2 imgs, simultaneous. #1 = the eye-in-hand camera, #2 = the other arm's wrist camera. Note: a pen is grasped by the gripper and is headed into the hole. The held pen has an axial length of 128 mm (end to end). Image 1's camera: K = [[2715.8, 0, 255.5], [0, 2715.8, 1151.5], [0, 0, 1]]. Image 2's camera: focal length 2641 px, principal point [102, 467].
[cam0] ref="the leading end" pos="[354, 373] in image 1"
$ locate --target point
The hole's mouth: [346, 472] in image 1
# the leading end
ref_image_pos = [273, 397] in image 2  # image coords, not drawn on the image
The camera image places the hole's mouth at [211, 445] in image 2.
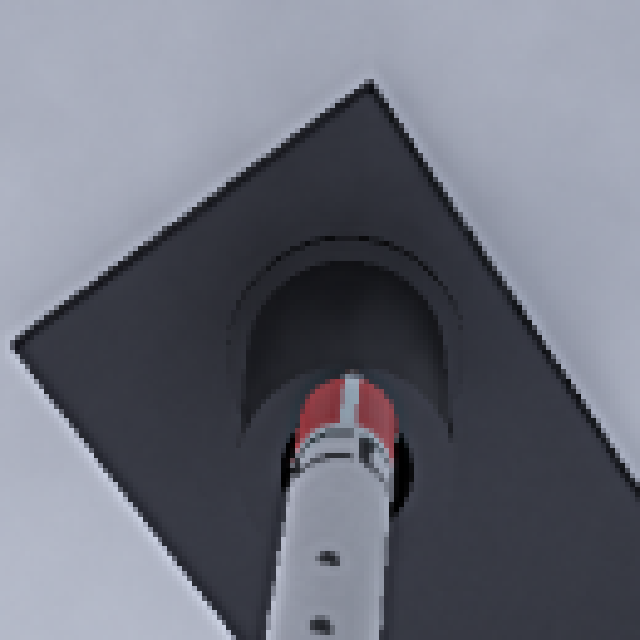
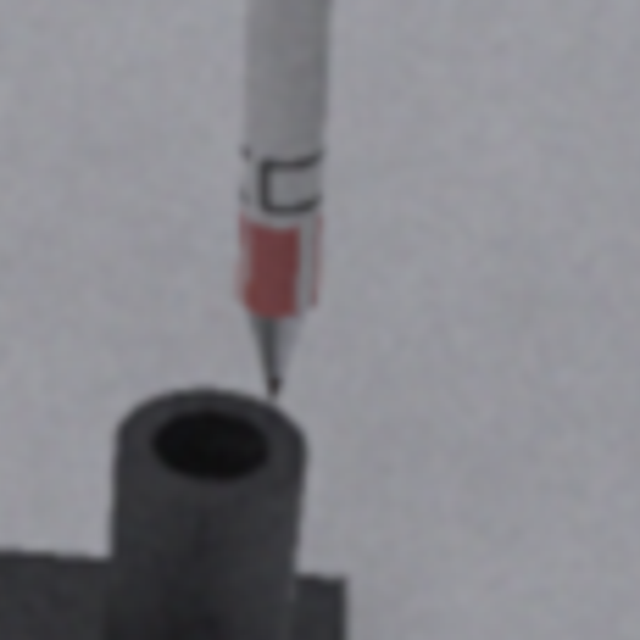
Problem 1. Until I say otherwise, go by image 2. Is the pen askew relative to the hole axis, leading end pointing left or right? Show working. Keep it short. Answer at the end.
Leading end at [273, 397]
30 mm back along its center line: [283, 142]
If it were straight, that would be at [297, 146]
The difference has a component of 13.9 px left
At about 10.43 px/mm, that's 13.9 / 10.43 = 1.3 mm
Its back end leans asin(1.3 / 30) = 2° that way, so its leading end points right
Final answer: Right
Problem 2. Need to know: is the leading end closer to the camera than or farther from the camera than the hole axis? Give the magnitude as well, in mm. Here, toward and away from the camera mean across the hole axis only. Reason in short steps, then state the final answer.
Image 2: leading end at [273, 397], hole at [211, 445]
Image 1: leading end at [354, 373], hole at [346, 472]
Let g be the gap along the axis, d the offset away from image 2's camera, and s the offset to the right in image 2
s ≈ 5.9 mm
In image 2 it looks 5.4 mm out along the axis: 0.8 g + 0.61 d - 0.01 s = 5.4
In image 1 it looks -8.5 mm out along the axis: 0.36 g - 0.78 d - 0.52 s = -8.5
Solving: g = 1.1 mm, d = 7.5 mm
Final answer: 7.5 mm farther
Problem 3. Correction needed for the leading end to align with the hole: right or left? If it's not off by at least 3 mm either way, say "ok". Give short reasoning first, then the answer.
Leading end at [273, 397], hole at [211, 445]
Gap along the axis ≈ 1.1 mm
Pushed straight in, it lands at [272, 406]
Its miss has a component of 58.0 px right
Scale that way ≈ 9.8 px/mm
Offset = 58.0 / 9.8 = 5.9 mm
Final answer: Left
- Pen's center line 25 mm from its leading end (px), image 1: [341, 481]
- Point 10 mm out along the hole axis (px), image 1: [346, 514]
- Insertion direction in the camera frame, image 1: [0.02, -0.57, 0.82]
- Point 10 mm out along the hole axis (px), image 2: [217, 365]
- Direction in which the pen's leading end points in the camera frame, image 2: [0.01, 0.80, 0.60]
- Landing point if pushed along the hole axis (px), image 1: [354, 369]
